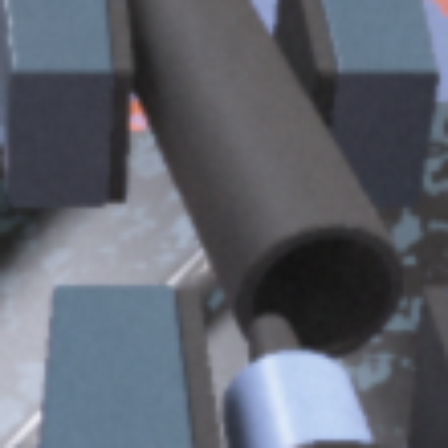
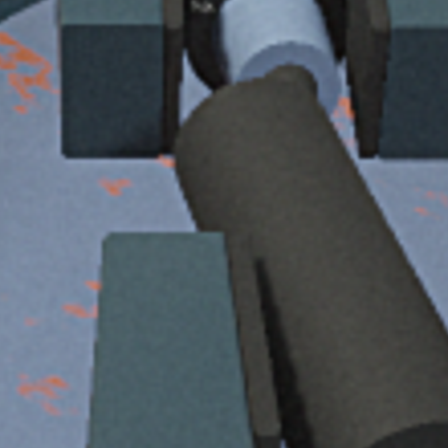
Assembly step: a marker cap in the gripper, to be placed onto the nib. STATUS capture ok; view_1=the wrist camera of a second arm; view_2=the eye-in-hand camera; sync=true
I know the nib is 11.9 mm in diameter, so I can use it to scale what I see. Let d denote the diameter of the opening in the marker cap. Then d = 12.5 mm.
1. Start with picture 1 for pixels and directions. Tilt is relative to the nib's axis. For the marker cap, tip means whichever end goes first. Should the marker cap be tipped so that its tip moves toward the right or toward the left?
Its tip should move toward the left.

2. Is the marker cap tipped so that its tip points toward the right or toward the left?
Its tip points toward the right.
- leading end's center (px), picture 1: (321, 297)
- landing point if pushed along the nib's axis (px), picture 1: (330, 324)

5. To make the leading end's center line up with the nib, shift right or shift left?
left

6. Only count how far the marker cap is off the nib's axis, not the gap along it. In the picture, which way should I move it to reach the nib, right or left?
left
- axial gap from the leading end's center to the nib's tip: 3.6 mm
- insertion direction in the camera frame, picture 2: [-0.08, -0.44, 0.89]
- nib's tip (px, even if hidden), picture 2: (302, 132)
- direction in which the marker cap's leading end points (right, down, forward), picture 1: [0.19, 0.53, -0.83]
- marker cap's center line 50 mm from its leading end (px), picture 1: (179, 20)

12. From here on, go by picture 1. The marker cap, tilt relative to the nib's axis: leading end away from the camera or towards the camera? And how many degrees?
towards, 1°

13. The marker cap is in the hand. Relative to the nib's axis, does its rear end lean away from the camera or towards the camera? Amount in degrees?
away, 1°
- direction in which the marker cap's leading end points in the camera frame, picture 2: [-0.19, -0.48, 0.86]
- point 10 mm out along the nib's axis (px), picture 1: (248, 258)
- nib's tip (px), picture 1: (268, 331)
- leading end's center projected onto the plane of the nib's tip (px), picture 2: (247, 130)
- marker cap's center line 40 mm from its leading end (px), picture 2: (381, 416)
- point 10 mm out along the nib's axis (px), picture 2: (319, 183)
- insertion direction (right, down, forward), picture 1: [0.08, 0.58, -0.81]
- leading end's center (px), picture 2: (252, 148)
